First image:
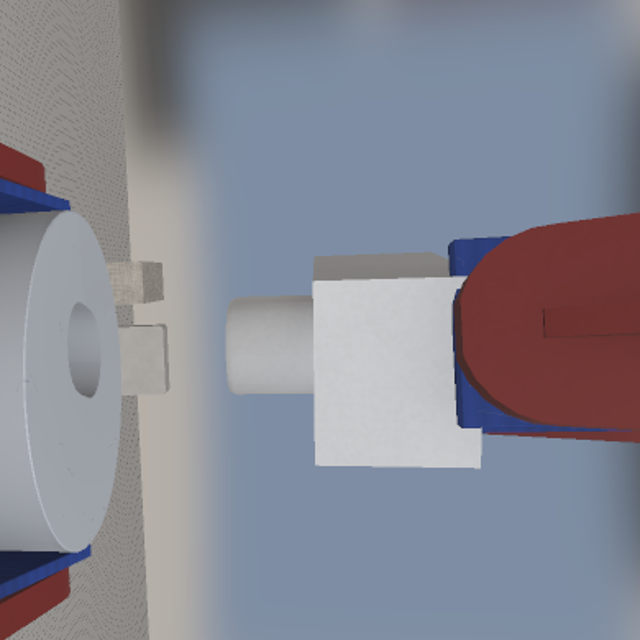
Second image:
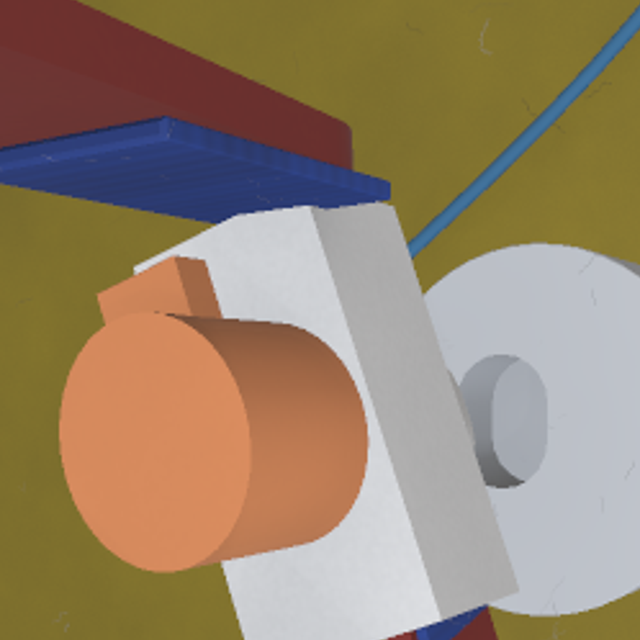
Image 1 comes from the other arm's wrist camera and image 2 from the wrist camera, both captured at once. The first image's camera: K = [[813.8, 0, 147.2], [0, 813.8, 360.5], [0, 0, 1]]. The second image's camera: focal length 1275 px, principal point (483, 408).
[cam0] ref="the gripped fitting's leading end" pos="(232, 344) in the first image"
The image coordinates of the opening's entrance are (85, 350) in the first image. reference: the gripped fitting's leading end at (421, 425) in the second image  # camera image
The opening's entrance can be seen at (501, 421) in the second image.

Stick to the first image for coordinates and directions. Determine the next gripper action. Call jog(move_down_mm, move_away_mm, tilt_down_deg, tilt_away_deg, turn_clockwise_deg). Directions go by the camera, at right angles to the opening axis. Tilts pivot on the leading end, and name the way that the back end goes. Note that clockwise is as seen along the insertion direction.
jog(0.3, 0.0, -1, 0, 20)

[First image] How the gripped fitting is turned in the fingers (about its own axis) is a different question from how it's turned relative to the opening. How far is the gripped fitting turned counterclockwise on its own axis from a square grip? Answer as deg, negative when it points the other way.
17
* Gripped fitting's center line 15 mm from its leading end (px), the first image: (337, 343)
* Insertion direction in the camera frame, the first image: [-0.98, 0.03, 0.20]
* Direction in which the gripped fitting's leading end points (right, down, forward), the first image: [-0.98, 0.01, 0.21]
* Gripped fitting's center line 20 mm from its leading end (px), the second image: (334, 430)
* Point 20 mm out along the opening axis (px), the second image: (432, 424)
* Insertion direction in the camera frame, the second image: [0.43, -0.01, 0.90]
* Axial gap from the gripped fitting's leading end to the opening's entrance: 22.3 mm
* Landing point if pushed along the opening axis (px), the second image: (498, 421)
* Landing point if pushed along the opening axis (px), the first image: (85, 348)

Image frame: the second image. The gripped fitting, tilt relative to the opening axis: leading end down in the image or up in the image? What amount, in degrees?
0°
